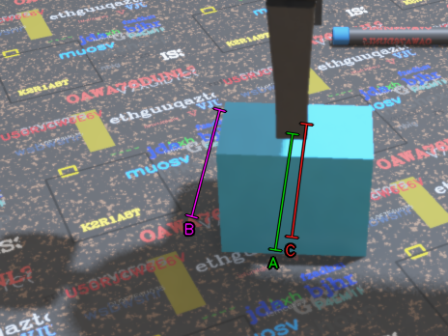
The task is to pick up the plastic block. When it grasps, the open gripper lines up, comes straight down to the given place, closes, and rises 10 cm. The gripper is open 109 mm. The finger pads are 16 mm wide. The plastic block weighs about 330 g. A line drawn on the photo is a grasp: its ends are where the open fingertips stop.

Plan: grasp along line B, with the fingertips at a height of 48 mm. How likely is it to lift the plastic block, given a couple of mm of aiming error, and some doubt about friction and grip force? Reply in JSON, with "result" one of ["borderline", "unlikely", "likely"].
{"result": "unlikely"}
